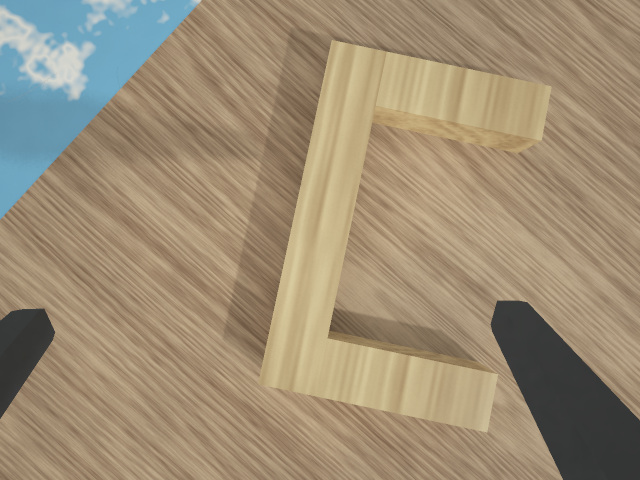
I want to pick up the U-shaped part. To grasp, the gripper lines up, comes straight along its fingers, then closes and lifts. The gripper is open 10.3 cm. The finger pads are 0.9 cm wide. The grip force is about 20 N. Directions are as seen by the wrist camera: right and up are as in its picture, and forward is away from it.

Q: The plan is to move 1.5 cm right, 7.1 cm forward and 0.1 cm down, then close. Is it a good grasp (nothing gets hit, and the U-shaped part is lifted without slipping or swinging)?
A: Yes

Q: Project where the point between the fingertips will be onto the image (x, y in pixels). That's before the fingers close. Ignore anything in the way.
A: [330, 287]

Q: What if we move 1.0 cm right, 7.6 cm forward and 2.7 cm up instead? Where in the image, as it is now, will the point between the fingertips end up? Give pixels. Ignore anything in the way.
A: [317, 217]

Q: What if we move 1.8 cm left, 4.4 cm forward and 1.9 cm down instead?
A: [234, 350]

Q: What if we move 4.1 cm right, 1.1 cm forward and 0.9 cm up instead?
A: [435, 274]
